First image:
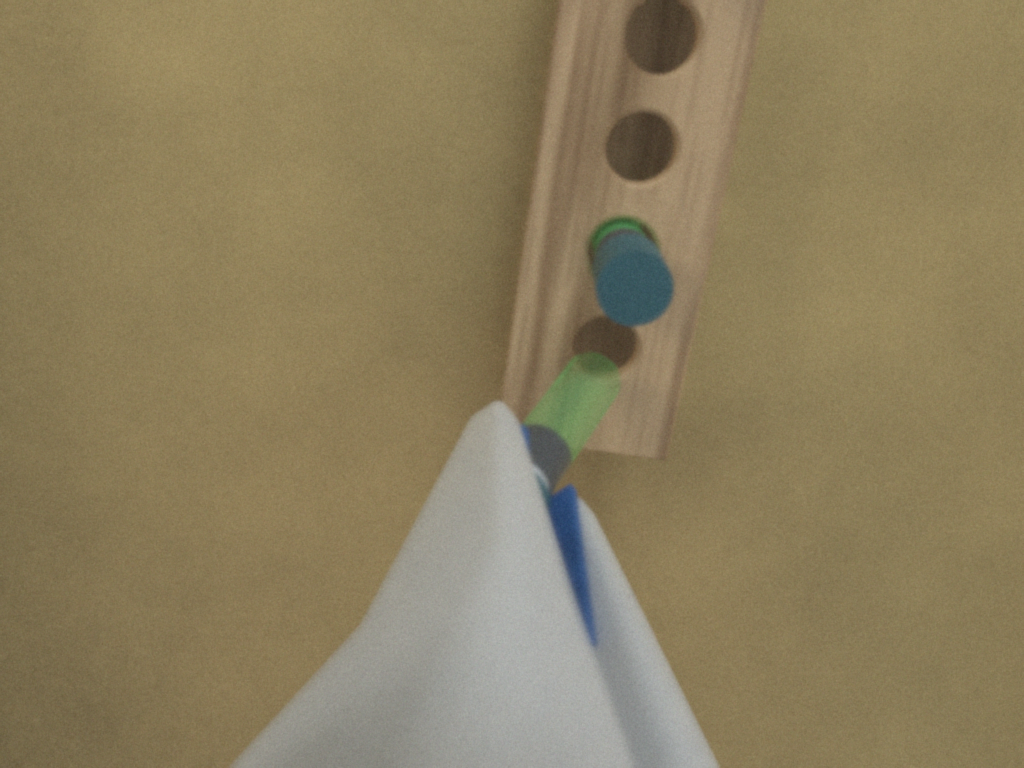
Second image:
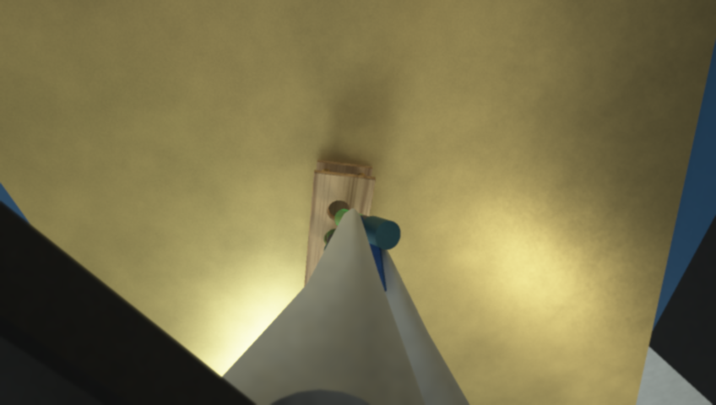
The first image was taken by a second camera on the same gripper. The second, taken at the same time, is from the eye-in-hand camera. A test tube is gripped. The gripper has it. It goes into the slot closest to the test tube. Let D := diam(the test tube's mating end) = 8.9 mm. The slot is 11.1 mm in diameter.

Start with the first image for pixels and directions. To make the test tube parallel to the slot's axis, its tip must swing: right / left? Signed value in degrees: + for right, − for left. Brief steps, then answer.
Tip at [596, 374]
20 mm back along its center line: [543, 449]
If it were straight, that would be at [602, 423]
The difference has a component of 64.2 px left
At about 7.19 px/mm, that's 64.2 / 7.19 = 8.9 mm
Its back end leans asin(8.9 / 20) = 26° that way, so its tip points right
Final answer: -26

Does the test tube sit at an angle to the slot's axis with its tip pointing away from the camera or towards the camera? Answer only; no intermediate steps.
Towards
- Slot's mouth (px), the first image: [604, 349]
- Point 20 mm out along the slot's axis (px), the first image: [612, 391]
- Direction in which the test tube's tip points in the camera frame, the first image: [0.44, -0.54, 0.72]
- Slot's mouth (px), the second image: [338, 210]
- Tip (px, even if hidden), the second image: [342, 217]
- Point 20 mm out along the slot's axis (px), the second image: [338, 229]
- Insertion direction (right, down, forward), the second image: [-0.04, -0.39, 0.92]
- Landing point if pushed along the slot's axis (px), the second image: [342, 209]
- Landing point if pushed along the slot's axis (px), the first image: [593, 354]

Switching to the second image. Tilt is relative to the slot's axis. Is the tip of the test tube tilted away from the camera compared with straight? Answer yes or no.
yes
